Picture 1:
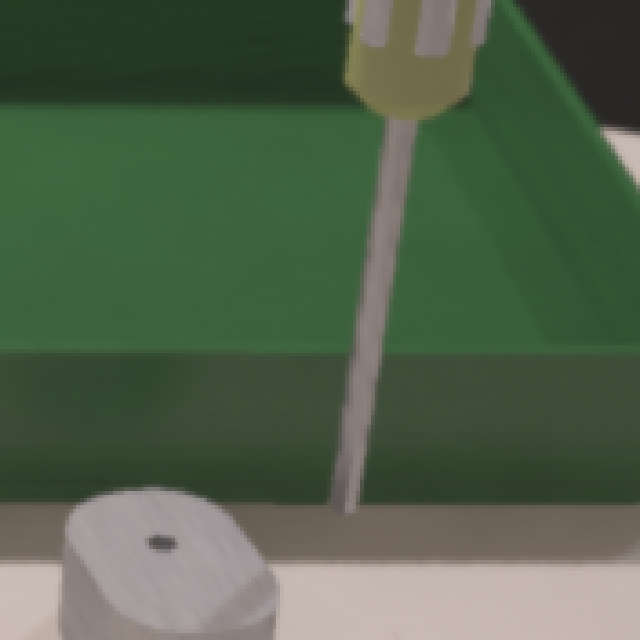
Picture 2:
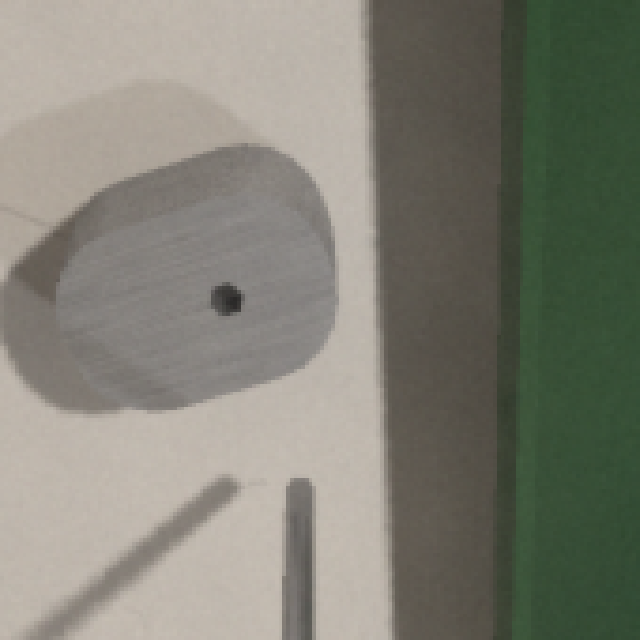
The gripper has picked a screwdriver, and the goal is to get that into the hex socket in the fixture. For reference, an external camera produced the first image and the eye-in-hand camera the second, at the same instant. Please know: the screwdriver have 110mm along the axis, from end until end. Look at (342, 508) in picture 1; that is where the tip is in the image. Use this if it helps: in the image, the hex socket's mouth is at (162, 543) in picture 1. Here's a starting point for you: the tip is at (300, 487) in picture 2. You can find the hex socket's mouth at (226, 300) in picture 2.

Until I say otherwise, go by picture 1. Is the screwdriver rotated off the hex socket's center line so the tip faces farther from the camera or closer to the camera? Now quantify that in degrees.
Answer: Farther, 0.8 deg
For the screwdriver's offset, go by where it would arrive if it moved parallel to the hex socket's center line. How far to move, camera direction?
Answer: 13.4 mm toward the camera.
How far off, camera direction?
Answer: 13.4 mm too far from the camera.
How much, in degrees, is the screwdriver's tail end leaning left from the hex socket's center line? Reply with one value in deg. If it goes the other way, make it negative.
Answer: +0.6
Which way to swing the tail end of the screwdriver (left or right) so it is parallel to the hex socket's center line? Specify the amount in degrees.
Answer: Right, 0.6 deg
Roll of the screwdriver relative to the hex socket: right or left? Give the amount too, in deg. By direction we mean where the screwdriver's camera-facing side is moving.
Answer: Hard to tell from this view: probably between 28.0 deg left and 1.0 deg right. I'd look again from closer, or from another side.
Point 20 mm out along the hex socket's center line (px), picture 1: (176, 417)
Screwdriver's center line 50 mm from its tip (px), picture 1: (392, 181)
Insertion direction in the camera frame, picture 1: [-0.02, 0.82, 0.57]
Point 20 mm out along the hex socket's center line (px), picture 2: (221, 375)
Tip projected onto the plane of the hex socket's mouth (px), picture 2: (300, 483)
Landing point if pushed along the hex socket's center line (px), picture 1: (341, 515)
